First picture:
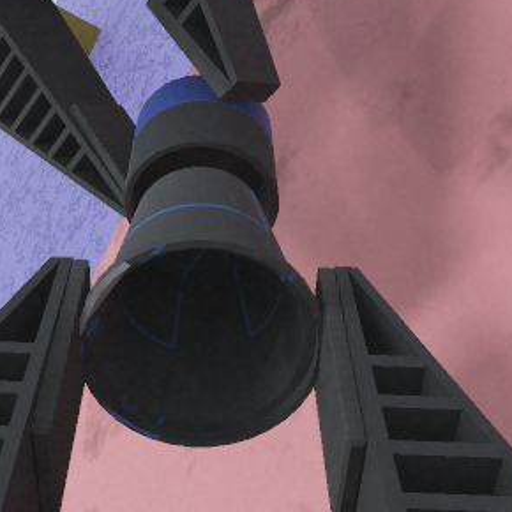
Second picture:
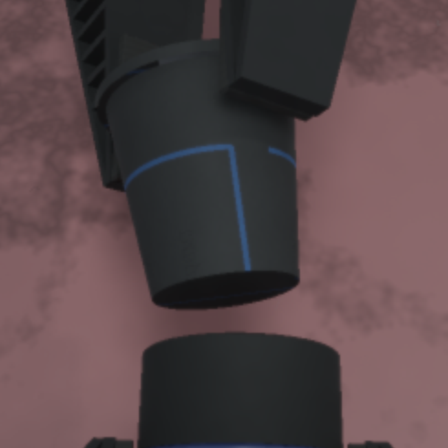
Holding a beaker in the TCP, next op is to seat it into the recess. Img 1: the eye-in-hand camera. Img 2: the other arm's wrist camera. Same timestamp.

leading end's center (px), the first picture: [199, 225]
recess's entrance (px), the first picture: [200, 205]
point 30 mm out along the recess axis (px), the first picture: [196, 320]
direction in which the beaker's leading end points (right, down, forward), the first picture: [0.00, -0.33, 0.94]
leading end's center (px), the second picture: [226, 291]
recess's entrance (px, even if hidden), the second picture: [241, 355]
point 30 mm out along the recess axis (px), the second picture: [242, 178]
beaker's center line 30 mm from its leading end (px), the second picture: [202, 117]
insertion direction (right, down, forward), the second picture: [-0.02, 0.93, -0.36]
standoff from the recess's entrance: 10 mm
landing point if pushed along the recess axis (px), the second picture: [224, 353]
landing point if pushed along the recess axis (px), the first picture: [200, 193]

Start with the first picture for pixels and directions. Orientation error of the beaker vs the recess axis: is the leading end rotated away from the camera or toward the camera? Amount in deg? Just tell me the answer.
away, 9°

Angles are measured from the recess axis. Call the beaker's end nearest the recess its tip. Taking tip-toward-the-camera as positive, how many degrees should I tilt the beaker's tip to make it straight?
9 degrees

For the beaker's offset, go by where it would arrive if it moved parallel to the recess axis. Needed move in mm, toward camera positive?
-3 mm

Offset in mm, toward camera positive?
3 mm
